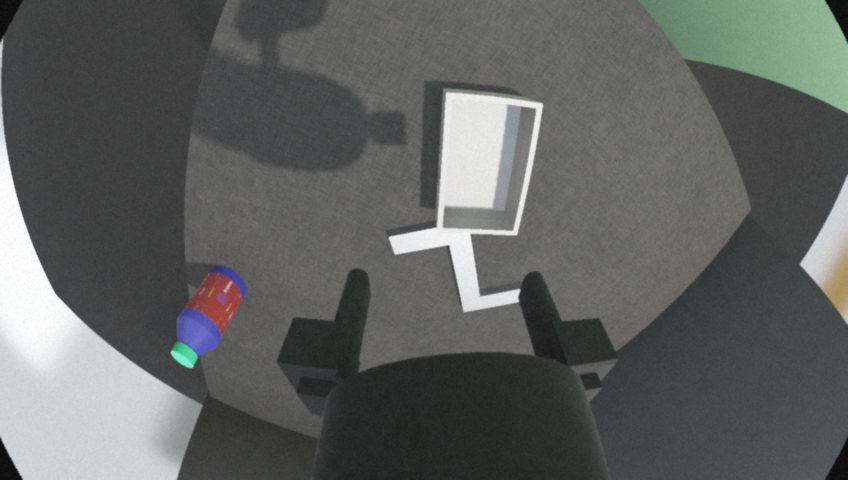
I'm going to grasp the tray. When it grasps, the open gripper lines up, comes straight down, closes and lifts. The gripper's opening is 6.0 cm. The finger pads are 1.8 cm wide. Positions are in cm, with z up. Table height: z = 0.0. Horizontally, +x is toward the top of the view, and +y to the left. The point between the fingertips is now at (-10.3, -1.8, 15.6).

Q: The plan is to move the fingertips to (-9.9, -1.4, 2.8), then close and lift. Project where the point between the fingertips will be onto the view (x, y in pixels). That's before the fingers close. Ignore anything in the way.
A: (430, 163)

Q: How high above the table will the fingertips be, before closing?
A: 2.8 cm

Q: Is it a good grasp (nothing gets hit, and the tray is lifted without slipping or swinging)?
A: Yes
